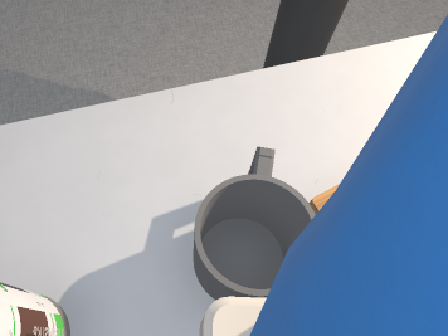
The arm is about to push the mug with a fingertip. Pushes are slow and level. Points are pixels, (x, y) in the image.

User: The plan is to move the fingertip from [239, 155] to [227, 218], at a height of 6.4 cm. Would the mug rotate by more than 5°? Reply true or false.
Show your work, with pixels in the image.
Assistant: In the image, it goes mostly down.
The center of mass is at [247, 240]. Projected to the push's height, it's at [254, 227].
The push's line passes left of the center of mass.
Pushing down, left of the center of mass, turns it counterclockwise.
Answer: true
